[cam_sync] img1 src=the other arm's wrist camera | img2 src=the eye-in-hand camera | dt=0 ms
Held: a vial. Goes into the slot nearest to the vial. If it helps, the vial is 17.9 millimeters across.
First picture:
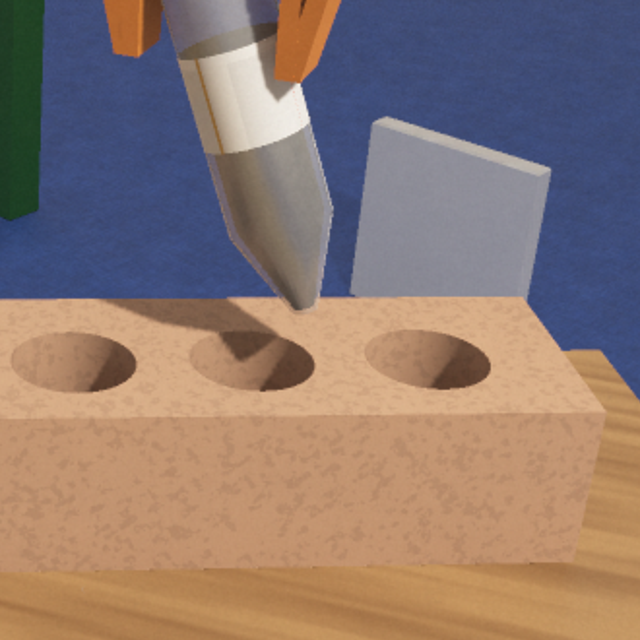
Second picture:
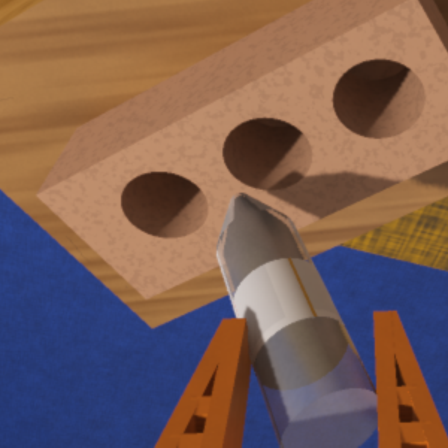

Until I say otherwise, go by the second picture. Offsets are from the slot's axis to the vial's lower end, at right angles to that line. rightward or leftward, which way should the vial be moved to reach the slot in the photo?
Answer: rightward

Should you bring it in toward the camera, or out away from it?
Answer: In toward the camera

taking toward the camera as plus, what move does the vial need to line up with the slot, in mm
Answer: +9 mm

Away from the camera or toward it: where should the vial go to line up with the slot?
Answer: Toward it

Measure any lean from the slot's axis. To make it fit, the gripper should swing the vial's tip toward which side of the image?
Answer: Right

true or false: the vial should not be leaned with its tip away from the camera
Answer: true

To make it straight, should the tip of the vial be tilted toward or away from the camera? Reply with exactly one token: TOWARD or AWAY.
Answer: TOWARD
